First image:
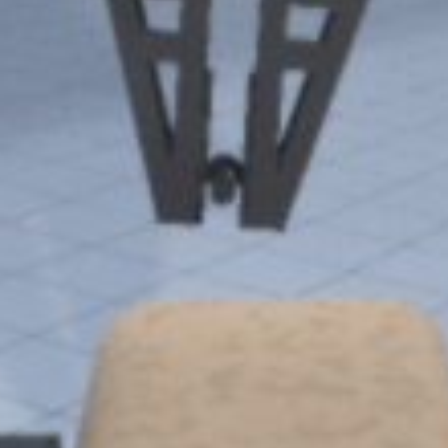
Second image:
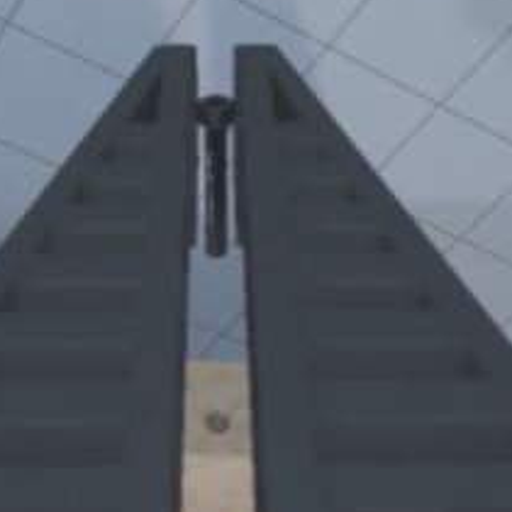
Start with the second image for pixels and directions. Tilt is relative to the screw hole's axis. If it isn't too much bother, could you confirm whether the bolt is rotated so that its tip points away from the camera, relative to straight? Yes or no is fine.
No
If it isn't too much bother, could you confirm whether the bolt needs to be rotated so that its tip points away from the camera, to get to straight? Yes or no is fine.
Yes
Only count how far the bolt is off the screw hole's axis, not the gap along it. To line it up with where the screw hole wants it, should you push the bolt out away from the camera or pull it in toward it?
Push out
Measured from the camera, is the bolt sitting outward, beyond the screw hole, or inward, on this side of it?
Inward
